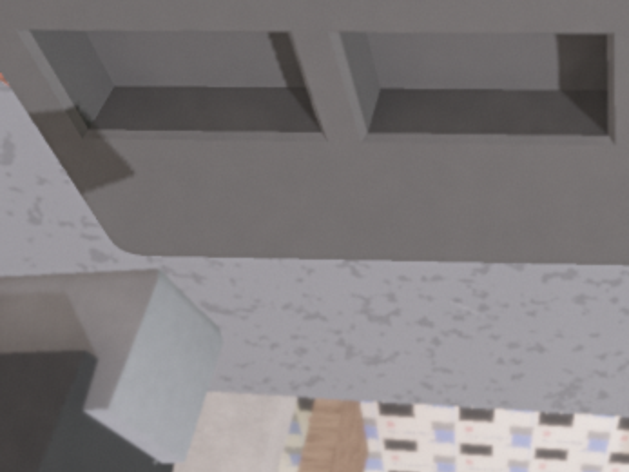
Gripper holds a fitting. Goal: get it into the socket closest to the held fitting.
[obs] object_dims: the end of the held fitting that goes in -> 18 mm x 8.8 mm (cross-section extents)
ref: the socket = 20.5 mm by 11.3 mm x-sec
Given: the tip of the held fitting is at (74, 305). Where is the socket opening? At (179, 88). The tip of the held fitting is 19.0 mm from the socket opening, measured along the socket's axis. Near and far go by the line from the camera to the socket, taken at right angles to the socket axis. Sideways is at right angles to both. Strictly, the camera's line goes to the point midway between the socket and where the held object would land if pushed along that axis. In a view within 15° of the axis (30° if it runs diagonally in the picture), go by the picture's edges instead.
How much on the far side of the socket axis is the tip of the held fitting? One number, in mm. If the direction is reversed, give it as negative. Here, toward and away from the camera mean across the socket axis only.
2.2

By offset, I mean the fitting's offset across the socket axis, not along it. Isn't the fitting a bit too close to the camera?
No
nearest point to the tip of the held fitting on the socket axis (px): (75, 288)

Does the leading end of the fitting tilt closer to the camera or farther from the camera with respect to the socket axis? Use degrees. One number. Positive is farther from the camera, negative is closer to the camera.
-4

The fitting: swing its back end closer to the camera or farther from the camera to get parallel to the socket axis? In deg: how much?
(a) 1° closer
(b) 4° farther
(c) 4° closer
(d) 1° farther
c
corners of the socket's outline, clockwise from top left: (25, 34), (285, 36), (319, 137), (85, 134)

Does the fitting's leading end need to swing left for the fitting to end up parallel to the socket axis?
no

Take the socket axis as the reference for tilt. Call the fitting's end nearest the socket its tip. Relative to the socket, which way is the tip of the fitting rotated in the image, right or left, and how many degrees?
Left, 3 degrees
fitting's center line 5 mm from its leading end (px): (42, 376)

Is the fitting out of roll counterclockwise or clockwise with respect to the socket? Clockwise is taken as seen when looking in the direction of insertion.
counterclockwise
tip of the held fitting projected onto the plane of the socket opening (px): (176, 105)
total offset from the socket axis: 2.2 mm
